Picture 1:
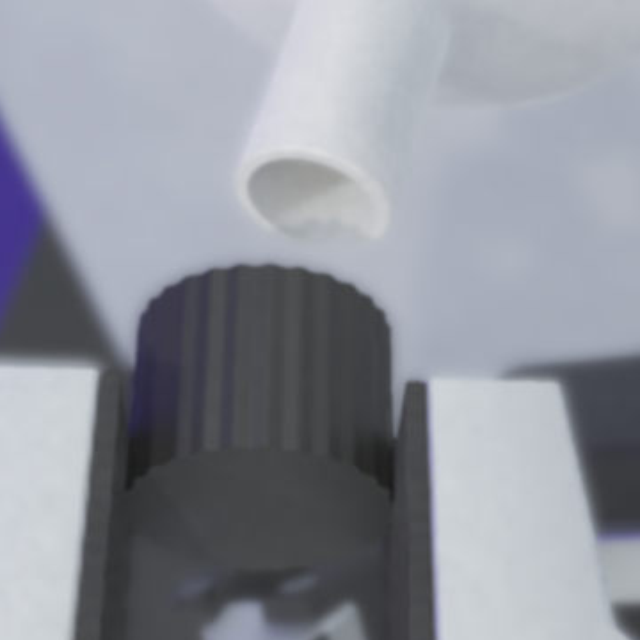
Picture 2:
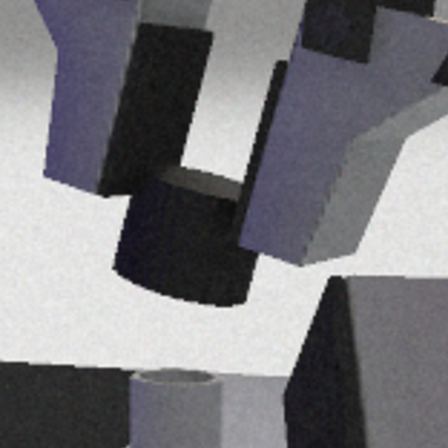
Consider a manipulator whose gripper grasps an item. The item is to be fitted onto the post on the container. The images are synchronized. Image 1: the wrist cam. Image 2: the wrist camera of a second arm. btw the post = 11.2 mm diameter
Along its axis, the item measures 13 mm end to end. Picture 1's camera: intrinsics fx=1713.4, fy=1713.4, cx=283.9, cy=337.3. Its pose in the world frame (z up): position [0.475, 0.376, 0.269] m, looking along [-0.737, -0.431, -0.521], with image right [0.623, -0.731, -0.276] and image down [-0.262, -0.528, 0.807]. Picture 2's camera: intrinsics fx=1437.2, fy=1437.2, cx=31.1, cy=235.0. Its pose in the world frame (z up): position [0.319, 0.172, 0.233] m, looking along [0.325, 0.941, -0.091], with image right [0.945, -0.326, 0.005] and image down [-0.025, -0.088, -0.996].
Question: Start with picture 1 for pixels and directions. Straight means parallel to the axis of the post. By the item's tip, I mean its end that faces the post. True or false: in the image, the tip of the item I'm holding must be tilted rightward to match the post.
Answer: True

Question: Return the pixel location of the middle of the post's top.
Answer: (311, 202)

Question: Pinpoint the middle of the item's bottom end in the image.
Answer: (264, 335)

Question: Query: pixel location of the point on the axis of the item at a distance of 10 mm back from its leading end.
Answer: (260, 472)

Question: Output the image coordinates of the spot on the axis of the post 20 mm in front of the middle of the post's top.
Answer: (225, 449)

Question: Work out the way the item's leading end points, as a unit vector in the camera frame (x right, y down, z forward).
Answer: [0.02, -0.84, 0.54]

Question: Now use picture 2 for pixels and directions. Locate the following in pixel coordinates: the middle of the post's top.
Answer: (177, 376)

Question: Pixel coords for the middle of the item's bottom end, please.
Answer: (179, 283)

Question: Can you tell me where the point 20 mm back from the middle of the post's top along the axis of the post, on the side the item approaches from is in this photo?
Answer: (179, 211)

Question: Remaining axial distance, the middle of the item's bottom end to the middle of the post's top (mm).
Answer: 11 mm

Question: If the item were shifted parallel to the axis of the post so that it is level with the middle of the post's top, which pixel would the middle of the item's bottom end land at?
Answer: (177, 375)

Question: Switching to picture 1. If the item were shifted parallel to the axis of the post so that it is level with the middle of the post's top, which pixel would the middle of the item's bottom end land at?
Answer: (311, 201)

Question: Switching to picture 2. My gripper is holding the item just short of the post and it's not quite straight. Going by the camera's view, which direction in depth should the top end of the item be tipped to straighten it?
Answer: Away from the camera

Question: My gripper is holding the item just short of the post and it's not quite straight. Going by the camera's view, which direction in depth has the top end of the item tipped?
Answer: Toward the camera
